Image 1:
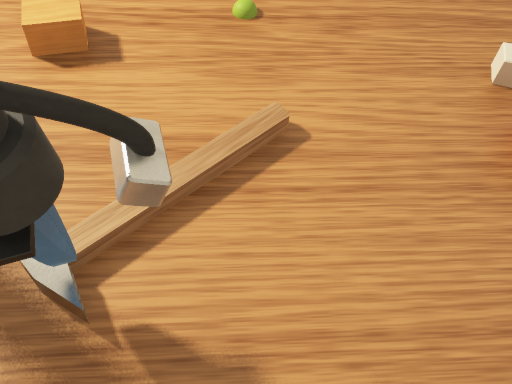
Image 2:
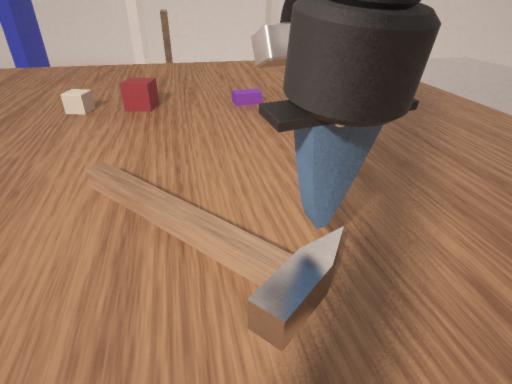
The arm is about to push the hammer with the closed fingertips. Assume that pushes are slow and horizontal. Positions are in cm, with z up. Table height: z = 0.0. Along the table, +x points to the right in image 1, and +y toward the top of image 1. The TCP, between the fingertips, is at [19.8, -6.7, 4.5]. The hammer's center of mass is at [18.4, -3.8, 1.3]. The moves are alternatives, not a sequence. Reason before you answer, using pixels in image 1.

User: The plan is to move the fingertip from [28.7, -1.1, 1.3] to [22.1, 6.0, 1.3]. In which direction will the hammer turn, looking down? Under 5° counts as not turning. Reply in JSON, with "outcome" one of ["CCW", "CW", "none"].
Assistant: Center of mass: [64, 248]
Path: [194, 224] to [128, 157]
Looking along the push, its line passes 9.5 cm right of the center of mass.
Pushing on the right turns it counterclockwise.
Answer: {"outcome": "CCW"}

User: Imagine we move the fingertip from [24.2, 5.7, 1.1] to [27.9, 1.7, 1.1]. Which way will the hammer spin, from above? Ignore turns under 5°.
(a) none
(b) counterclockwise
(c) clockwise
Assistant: Center of mass: [64, 248]
Path: [150, 162] to [187, 199]
Looking along the push, its line passes 10.7 cm left of the center of mass.
Pushing on the left turns it clockwise.
Answer: c

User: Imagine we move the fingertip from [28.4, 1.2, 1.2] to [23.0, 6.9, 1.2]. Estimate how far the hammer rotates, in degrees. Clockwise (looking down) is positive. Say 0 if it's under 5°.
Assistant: Center of mass: [64, 248]
Path: [192, 203] to [139, 151]
Looking along the push, its line passes 10.7 cm right of the center of mass.
Pushing on the right turns it counterclockwise.
Answer: -32
